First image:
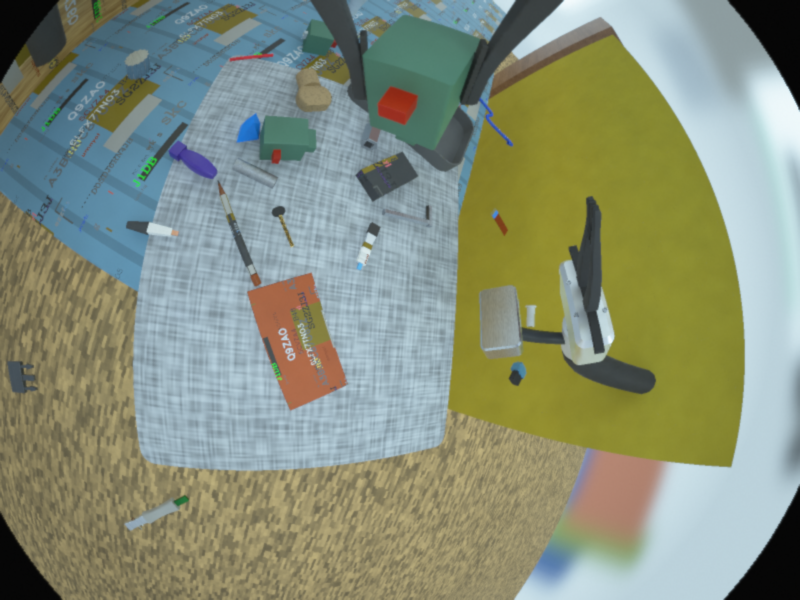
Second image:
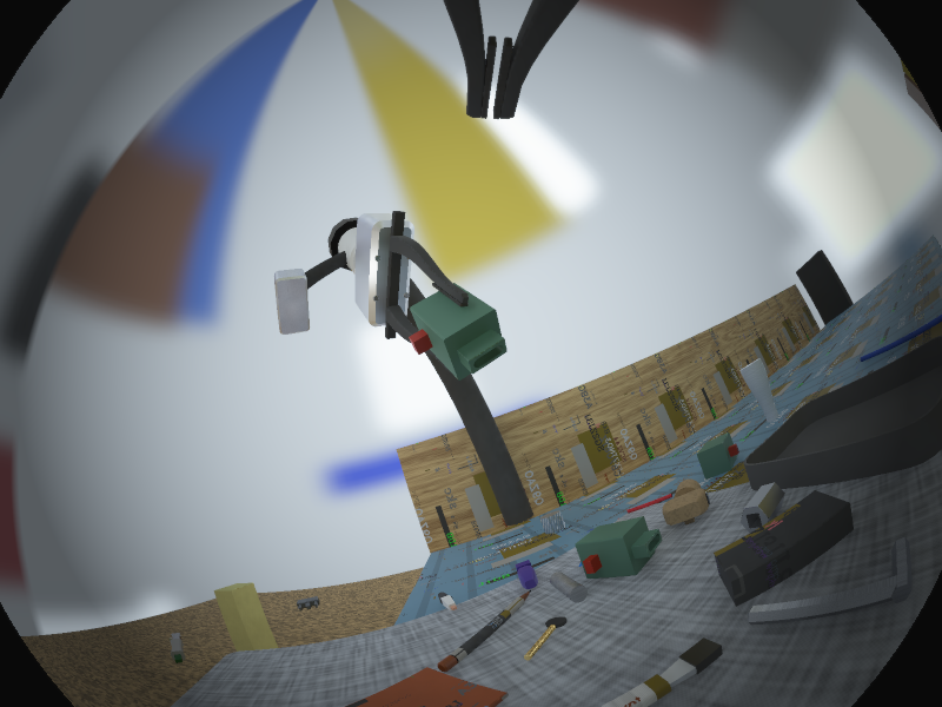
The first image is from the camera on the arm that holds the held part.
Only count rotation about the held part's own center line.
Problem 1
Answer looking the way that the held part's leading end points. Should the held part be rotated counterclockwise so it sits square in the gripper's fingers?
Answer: yes
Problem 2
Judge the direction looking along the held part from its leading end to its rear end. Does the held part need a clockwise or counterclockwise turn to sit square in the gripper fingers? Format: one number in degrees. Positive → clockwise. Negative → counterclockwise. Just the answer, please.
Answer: +25
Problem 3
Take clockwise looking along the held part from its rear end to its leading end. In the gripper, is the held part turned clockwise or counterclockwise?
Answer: clockwise
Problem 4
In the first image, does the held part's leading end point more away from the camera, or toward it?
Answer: away
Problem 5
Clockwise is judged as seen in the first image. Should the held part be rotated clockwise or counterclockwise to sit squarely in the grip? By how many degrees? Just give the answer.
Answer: 25 deg counterclockwise
